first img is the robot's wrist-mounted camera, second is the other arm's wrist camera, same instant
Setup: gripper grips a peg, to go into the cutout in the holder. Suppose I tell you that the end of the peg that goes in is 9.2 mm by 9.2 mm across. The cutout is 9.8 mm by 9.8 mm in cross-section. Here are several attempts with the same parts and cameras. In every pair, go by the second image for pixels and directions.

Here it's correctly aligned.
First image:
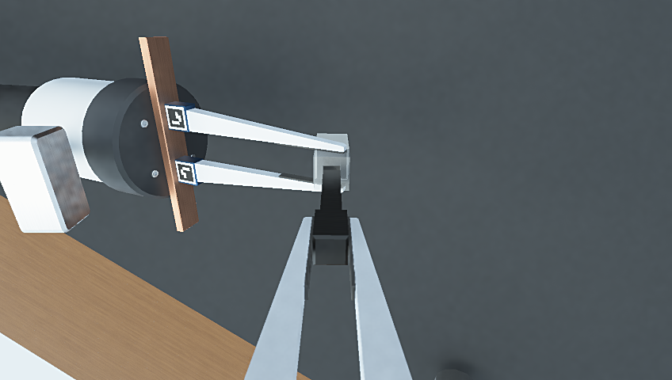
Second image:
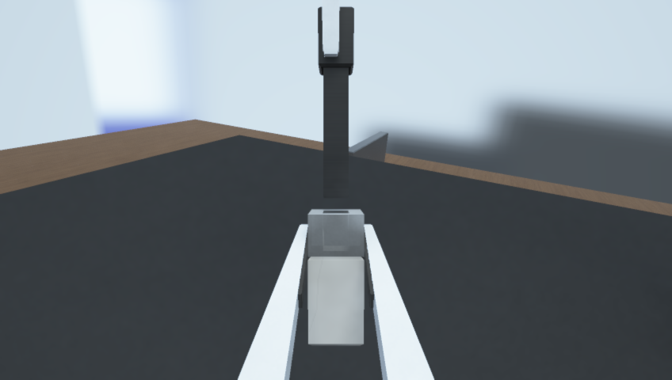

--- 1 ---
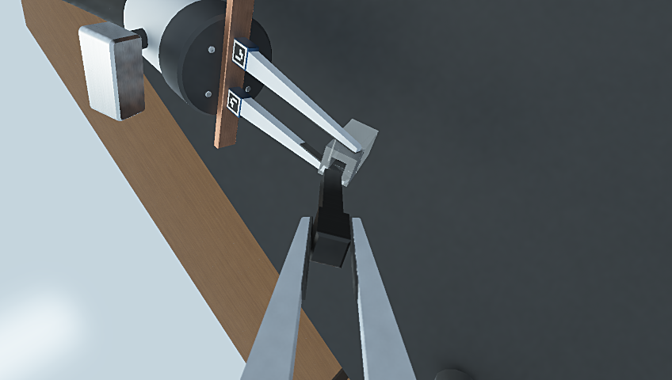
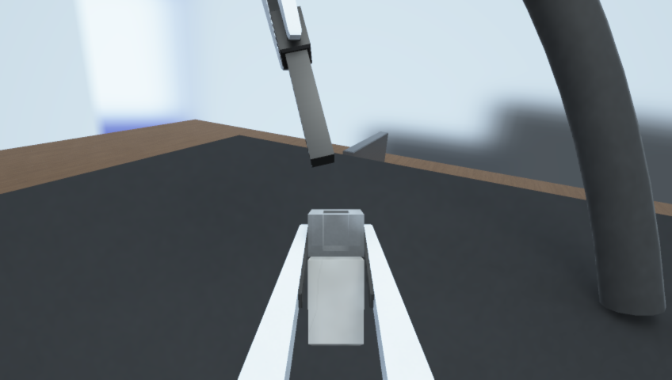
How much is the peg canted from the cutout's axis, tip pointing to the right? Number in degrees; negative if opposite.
13.5

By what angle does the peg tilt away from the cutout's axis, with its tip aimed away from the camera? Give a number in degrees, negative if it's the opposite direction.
-18.4

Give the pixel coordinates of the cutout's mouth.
(335,211)

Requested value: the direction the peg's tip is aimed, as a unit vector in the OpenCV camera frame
[0.24, 0.93, -0.27]

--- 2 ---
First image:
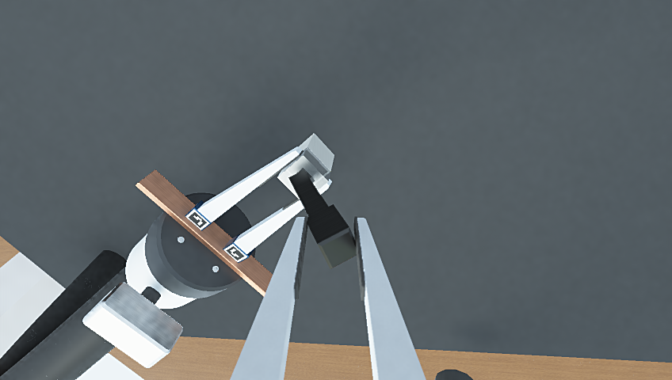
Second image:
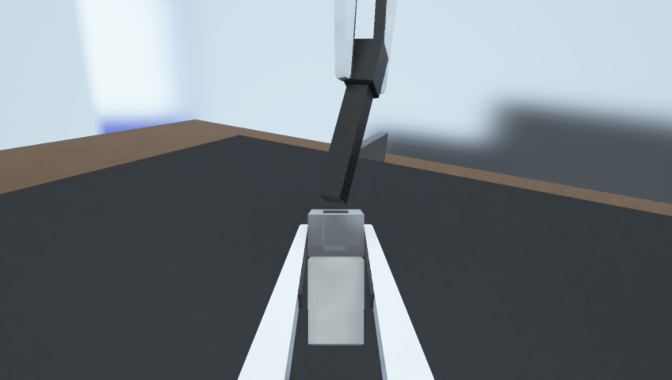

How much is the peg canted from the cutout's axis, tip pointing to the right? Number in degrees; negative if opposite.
-14.3

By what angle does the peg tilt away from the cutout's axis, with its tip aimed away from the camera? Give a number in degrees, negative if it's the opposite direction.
-16.2

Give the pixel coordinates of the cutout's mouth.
(335,211)

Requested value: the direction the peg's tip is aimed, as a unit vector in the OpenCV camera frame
[-0.25, 0.94, -0.24]

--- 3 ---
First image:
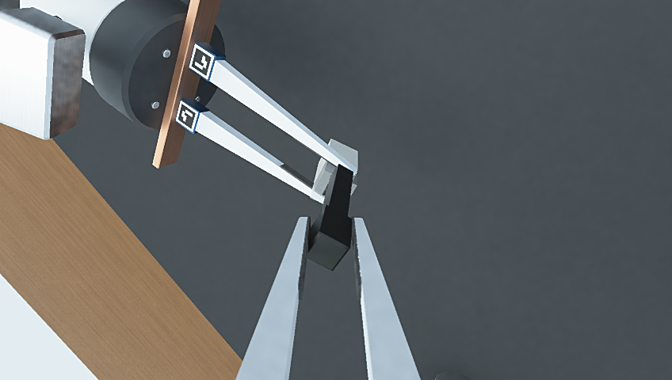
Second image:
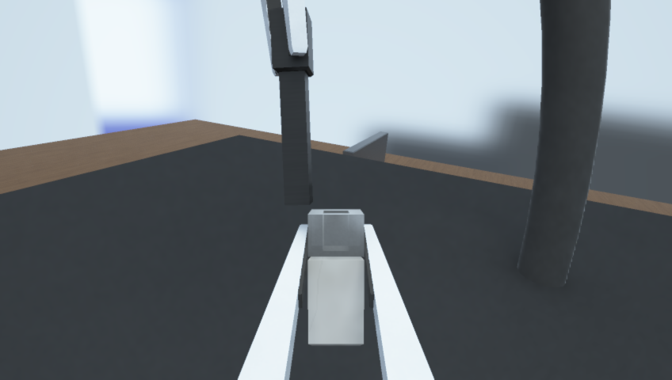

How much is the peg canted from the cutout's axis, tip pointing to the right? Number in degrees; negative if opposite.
1.9

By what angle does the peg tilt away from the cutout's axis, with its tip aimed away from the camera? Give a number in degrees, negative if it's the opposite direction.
3.1

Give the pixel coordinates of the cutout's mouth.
(335,211)

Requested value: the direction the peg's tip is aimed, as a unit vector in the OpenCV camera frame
[0.03, 1.00, 0.09]

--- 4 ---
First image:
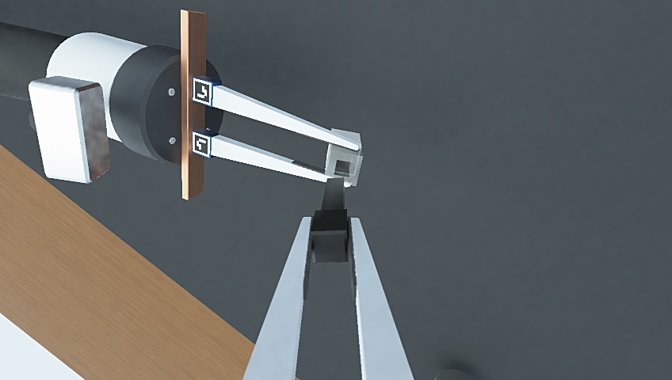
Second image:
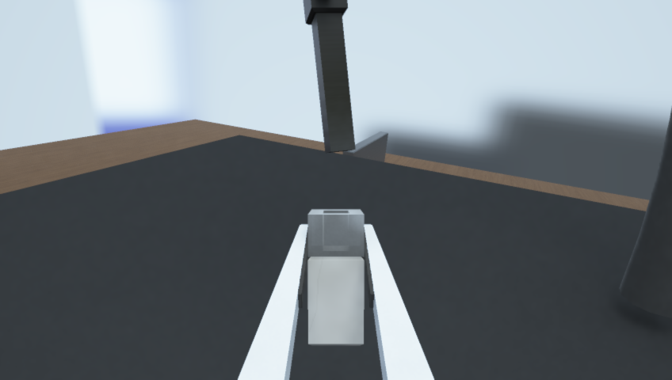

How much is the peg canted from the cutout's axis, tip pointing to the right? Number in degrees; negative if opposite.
5.9

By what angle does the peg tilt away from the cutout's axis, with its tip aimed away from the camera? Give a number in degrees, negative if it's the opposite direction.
2.3

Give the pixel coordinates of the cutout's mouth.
(335,211)

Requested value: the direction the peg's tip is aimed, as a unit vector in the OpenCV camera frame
[0.10, 0.99, 0.07]
